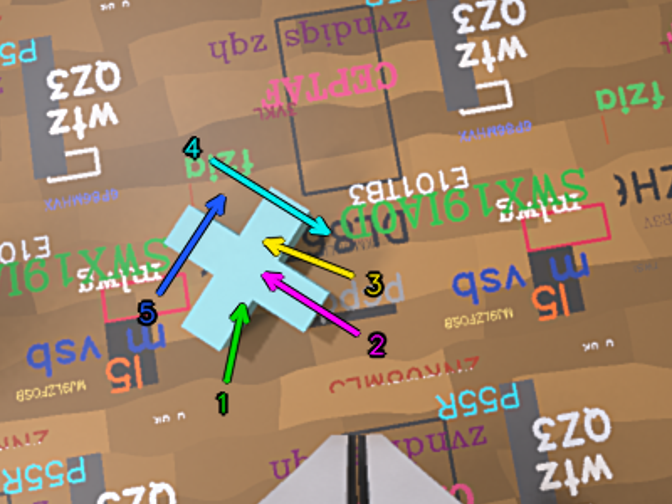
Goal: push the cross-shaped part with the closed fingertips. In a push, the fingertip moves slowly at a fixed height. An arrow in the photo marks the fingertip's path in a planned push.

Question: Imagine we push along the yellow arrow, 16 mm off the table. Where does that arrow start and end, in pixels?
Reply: From (351, 275) to (266, 242)

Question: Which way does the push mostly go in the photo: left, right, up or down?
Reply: left

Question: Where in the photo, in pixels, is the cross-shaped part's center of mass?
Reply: (250, 268)

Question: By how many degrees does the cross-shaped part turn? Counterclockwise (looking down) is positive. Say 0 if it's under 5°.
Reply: 15
